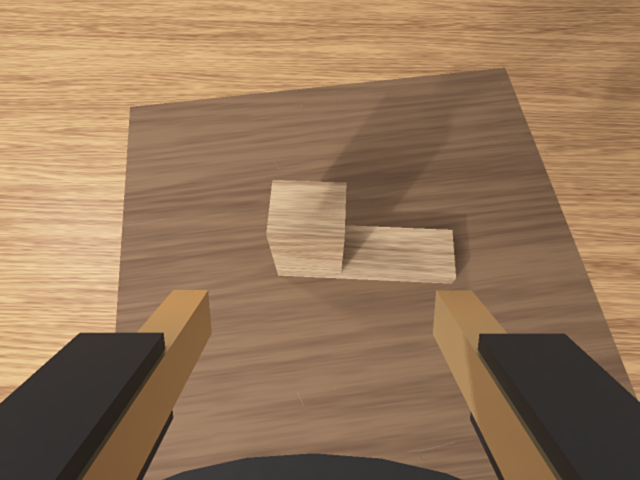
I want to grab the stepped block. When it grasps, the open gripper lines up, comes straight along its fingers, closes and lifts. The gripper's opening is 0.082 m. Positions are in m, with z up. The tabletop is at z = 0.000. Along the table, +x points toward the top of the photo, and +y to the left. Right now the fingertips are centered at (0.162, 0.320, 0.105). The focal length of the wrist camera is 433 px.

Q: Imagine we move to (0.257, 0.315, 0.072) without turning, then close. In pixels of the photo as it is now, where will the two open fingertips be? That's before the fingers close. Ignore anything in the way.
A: (254, 149) and (410, 148)

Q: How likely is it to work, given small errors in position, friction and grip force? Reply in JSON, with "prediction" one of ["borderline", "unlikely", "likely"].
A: {"prediction": "unlikely"}

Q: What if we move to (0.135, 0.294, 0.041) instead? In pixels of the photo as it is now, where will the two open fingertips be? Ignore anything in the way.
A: (291, 399) and (462, 400)

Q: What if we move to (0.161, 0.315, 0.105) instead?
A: (223, 313) and (446, 313)

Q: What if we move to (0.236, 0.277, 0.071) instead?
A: (325, 184) and (486, 184)
